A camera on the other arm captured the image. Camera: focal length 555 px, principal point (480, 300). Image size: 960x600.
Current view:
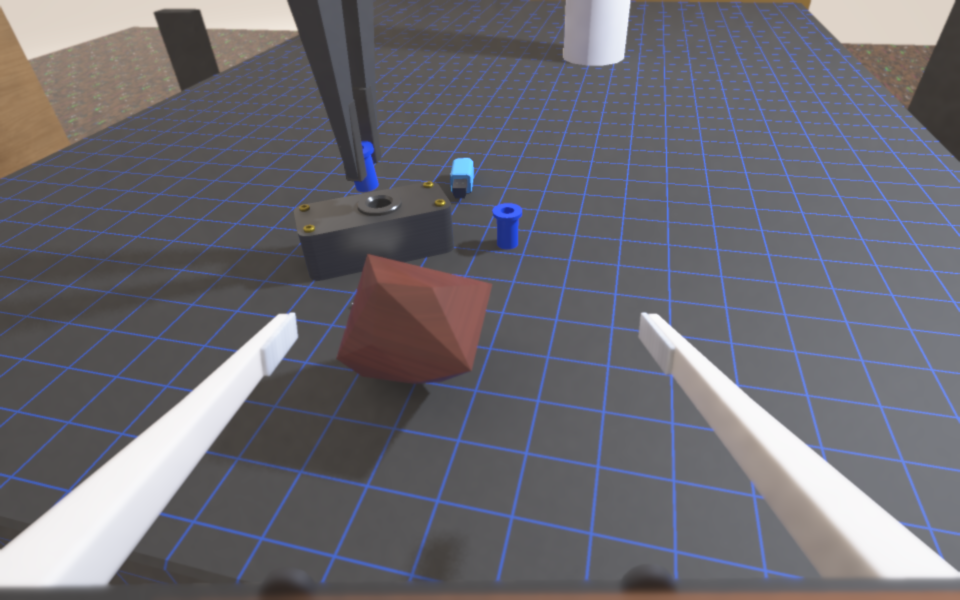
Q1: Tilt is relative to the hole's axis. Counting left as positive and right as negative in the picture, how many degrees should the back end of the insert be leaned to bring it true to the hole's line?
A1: -5°
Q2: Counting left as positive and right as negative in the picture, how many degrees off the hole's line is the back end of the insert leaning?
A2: 5°
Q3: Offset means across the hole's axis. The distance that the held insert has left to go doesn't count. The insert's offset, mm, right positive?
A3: -4 mm
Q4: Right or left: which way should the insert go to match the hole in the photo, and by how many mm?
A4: Right, 4 mm
